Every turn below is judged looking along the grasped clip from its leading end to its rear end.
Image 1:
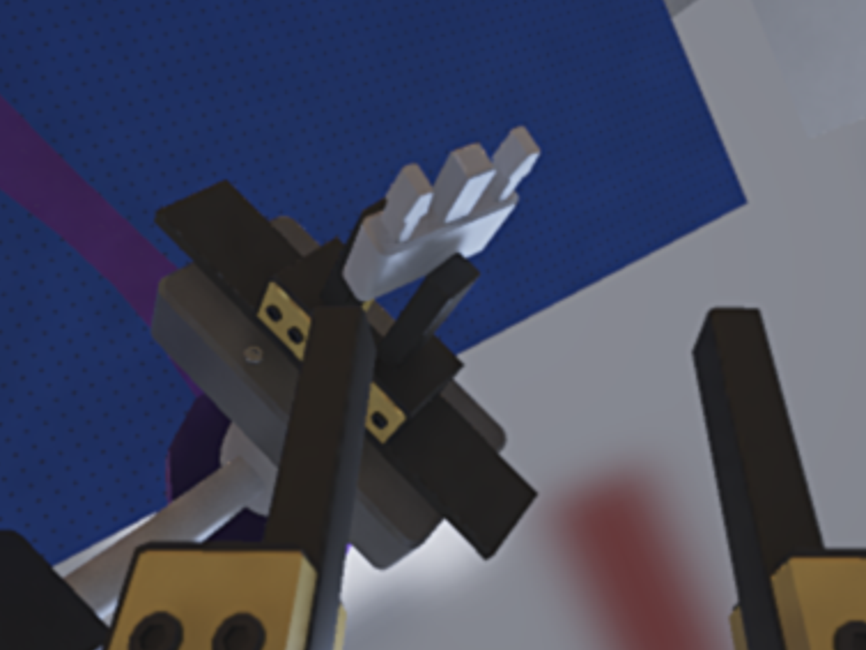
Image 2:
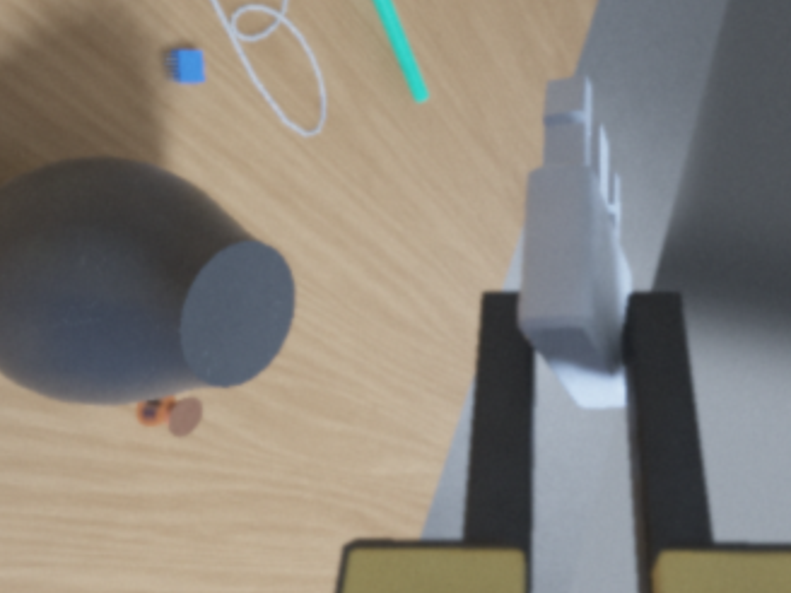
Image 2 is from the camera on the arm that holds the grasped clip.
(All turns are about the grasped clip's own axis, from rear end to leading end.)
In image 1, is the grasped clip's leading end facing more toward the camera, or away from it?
toward

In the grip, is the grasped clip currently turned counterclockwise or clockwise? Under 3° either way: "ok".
clockwise

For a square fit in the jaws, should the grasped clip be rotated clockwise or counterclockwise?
counterclockwise
